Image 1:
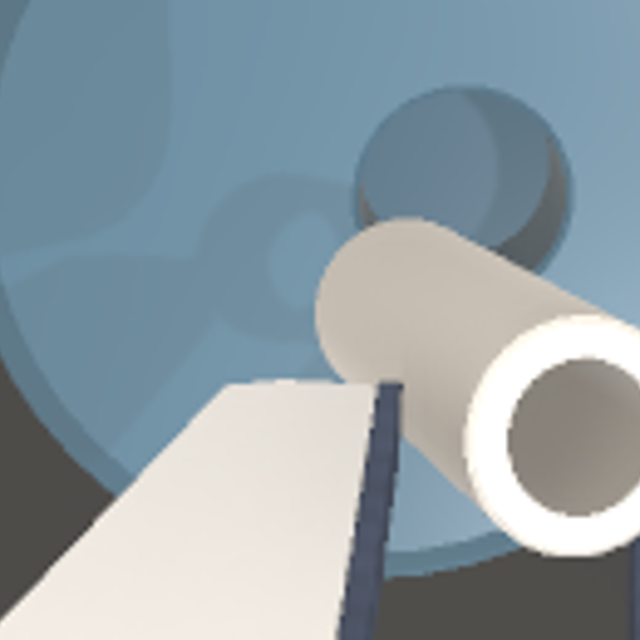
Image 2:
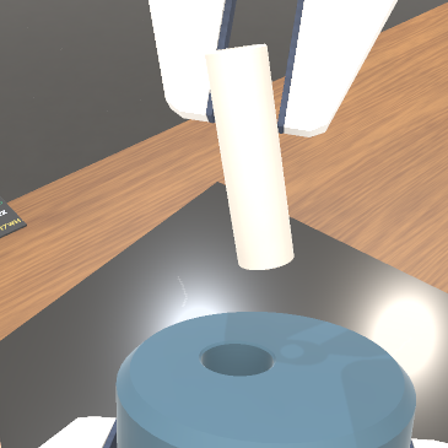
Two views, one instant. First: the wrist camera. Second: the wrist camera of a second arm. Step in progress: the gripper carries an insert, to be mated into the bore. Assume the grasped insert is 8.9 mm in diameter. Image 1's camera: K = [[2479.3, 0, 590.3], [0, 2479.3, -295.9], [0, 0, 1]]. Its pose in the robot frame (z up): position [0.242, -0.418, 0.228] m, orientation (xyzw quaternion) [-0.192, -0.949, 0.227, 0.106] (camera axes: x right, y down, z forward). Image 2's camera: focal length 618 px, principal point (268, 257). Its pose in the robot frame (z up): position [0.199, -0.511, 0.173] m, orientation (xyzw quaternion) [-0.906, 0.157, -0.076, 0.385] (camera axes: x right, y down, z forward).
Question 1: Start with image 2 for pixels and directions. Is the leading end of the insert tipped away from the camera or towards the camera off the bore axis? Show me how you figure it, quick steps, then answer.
If it were straight, the insert would be seen about 72° from end-on
It's seen about 70° from end-on
Its rear end leans 72 - 70 = 2° towards the camera, so its leading end points away from the camera
Answer: away
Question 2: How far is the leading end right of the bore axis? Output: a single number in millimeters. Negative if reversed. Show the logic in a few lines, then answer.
Leading end at (266, 259), bore at (237, 357)
Gap along the axis ≈ 16.0 mm
Pushed straight in, it lands at (260, 350)
Its miss has a component of 22.3 px right
Scale that way ≈ 6.1 px/mm
Offset = 22.3 / 6.1 = 3.7 mm
Answer: +3.7
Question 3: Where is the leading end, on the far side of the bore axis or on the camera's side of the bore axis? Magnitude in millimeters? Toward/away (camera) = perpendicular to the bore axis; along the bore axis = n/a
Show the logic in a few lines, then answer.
Leading end at (266, 259), bore at (237, 357)
Gap along the axis ≈ 16.0 mm
Pushed straight in, it lands at (260, 350)
Its miss has a component of 7.7 px away from the camera
Scale that way ≈ 2.75 px/mm
Offset = 7.7 / 2.75 = 2.8 mm
Answer: 2.8 mm to the far side
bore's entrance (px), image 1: (463, 196)
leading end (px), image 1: (403, 309)
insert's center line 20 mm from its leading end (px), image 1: (503, 380)
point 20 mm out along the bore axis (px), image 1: (480, 265)
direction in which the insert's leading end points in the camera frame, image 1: [-0.28, 0.08, 0.96]
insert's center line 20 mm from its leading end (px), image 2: (247, 133)
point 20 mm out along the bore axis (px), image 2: (243, 238)
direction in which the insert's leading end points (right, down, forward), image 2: [0.13, 0.93, 0.35]
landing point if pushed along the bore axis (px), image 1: (399, 249)
